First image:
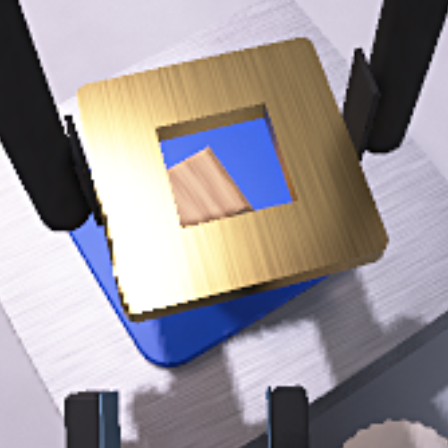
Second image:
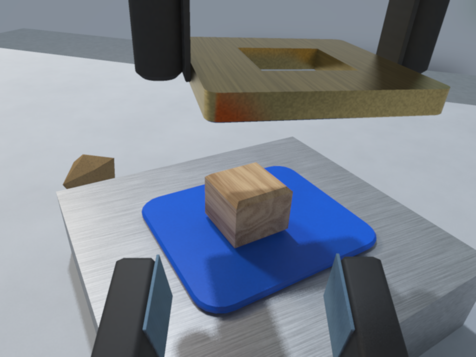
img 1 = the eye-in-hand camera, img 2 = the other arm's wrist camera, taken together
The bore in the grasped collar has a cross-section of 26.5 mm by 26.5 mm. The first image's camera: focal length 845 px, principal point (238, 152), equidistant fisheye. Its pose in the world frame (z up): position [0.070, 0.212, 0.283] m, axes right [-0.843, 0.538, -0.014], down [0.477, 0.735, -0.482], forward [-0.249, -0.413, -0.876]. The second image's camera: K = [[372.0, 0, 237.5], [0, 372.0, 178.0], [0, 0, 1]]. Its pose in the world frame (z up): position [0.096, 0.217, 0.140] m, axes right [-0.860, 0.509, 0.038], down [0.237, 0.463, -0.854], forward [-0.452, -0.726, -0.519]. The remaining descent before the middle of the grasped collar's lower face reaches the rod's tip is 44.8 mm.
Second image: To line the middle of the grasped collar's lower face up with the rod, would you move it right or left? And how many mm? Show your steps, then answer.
Leading end at (290, 81), rod at (248, 180)
Gap along the axis ≈ 44.8 mm
Pushed straight on, it lands at (276, 205)
Its miss has a component of 30.3 px right
Scale that way ≈ 2.67 px/mm
Offset = 30.3 / 2.67 = 11.3 mm
Final answer: left, 11.3 mm

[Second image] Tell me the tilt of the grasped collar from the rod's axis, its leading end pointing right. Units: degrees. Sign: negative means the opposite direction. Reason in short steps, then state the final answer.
Leading end at (290, 81)
10 mm back along its center line: (294, 45)
If it were straight, that would be at (294, 45)
The difference has a component of 0.7 px right
At about 3.6 px/mm, that's 0.7 / 3.6 = 0.2 mm
Its back end leans asin(0.2 / 10) = 1° that way, so its leading end points left
Final answer: -1

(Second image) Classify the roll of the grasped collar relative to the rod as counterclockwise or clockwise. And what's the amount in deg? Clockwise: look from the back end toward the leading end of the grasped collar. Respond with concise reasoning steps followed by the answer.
Across its leading end, its midline runs from (188, 82) to (380, 80)
Matched to the rod, that would run from (198, 92) to (361, 72)
So it's rolled about 17° clockwise
Final answer: clockwise, 17°

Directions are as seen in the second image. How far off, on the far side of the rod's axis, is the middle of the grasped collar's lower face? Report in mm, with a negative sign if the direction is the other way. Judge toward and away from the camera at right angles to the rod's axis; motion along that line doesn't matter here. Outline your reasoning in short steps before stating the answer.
The second image: leading end at (290, 81), rod at (248, 180)
The first image: leading end at (225, 177), rod at (194, 196)
Let g be the gap along the axis, d the offset away from the second image's camera, and s the offset to the right in the second image
s ≈ 11.3 mm
In the second image it looks 29.6 mm out along the axis: 0.85 g + 0.52 d - 0.02 s = 29.6
In the first image it looks 3.5 mm out along the axis: 0.44 g + 0.88 d - 0.19 s = 3.5
Solving: g = 44.9 mm, d = -16.0 mm
Final answer: -16.0
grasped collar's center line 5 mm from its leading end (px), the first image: (224, 166)
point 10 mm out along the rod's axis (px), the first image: (192, 180)
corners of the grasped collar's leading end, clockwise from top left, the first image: (78, 101), (307, 50), (387, 259), (127, 326)
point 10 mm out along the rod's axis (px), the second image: (249, 157)
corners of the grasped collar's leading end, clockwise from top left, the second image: (178, 56), (337, 57), (446, 115), (205, 124)
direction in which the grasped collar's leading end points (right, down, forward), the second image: [-0.06, 0.86, 0.51]
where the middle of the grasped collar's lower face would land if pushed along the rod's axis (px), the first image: (229, 249)

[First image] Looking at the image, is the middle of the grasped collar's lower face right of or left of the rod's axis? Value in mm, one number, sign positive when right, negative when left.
8.4

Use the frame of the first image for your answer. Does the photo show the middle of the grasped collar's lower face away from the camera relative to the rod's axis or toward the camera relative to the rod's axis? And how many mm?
toward, 17.7 mm
